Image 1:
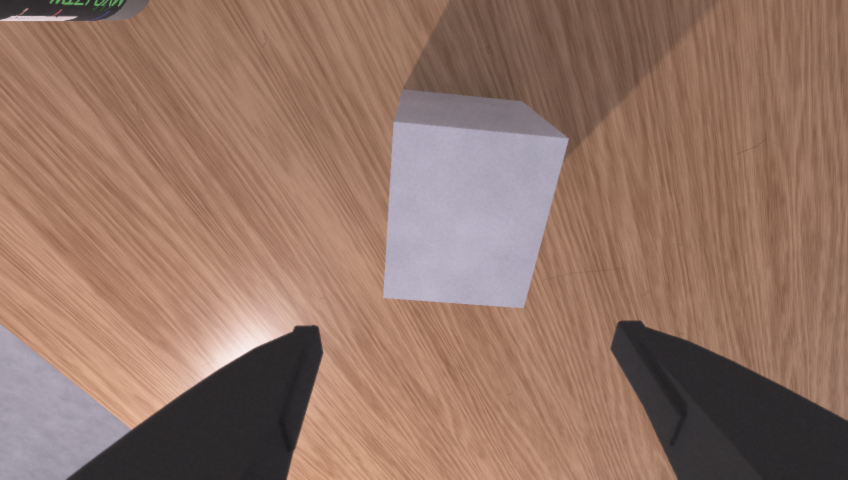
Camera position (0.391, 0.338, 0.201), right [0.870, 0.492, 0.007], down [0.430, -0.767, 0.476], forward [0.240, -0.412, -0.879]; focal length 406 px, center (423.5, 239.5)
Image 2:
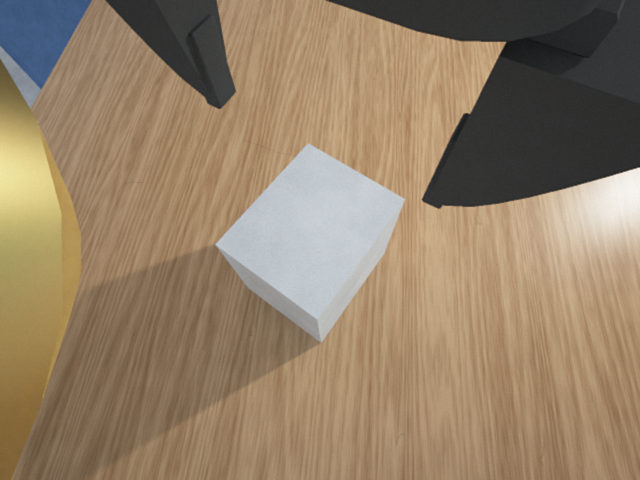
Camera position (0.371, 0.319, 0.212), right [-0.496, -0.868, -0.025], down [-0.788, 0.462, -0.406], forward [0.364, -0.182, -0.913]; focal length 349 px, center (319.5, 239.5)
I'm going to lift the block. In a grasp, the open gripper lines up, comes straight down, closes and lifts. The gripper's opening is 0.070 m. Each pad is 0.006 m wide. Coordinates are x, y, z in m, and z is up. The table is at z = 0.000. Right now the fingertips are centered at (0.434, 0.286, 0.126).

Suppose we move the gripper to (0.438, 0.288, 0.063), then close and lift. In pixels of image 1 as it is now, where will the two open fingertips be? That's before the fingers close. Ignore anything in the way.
(370, 222) and (556, 219)

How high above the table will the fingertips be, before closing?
0.063 m

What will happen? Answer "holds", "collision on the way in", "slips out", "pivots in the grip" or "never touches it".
holds

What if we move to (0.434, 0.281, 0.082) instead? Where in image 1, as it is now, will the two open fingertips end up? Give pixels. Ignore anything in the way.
(344, 257) and (549, 254)

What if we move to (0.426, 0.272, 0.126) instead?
(271, 362) and (552, 358)

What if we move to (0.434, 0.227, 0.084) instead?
(287, 363) and (465, 360)

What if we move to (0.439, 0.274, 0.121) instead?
(327, 363) and (590, 359)

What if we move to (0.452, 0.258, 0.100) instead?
(357, 360) and (566, 357)
